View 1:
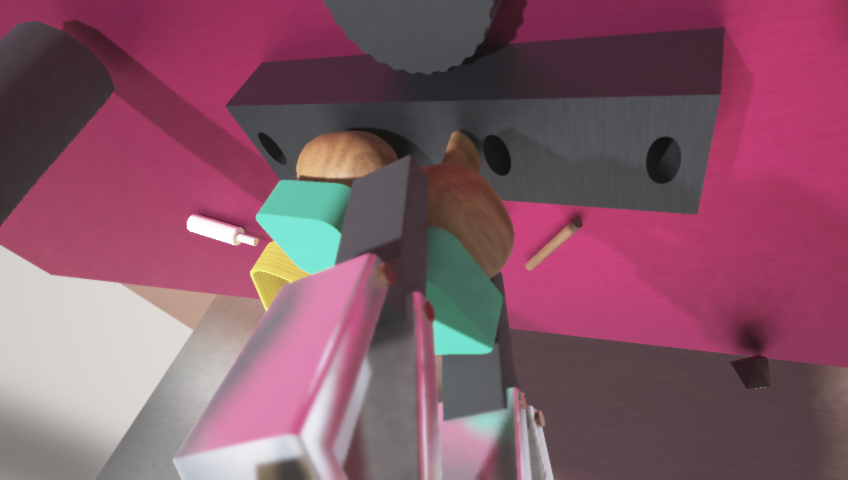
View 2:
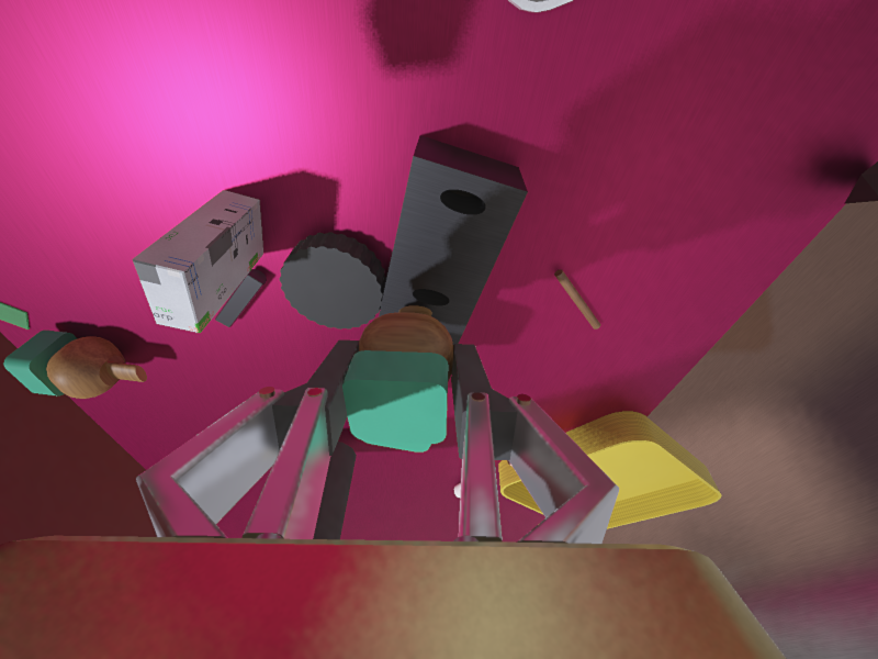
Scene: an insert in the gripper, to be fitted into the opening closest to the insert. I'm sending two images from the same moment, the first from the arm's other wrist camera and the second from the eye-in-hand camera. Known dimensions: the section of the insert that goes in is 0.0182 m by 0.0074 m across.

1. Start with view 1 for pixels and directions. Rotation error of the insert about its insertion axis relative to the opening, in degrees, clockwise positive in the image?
-16
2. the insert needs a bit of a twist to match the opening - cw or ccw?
cw
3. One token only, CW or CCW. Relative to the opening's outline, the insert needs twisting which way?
CW
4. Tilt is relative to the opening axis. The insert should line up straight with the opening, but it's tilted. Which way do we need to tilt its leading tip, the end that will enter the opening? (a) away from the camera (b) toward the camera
b
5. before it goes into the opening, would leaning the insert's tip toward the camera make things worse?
no
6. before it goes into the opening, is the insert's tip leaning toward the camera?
no
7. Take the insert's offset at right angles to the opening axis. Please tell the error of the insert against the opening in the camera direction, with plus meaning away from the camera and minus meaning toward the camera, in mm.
-1 mm
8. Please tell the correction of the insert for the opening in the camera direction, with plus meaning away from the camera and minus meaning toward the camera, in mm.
+1 mm
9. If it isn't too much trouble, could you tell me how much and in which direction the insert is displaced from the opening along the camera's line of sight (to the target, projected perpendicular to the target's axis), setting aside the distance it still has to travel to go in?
1 mm toward the camera
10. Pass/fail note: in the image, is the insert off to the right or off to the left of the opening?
Off to the left
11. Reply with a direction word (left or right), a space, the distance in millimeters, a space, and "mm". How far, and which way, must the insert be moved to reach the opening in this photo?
right 11 mm
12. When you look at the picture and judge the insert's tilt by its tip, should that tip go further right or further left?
The tip should go further right.
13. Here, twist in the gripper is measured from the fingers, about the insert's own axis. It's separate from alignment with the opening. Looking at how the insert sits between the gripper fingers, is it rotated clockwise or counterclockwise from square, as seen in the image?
Counterclockwise
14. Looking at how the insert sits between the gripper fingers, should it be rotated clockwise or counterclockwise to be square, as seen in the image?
Clockwise
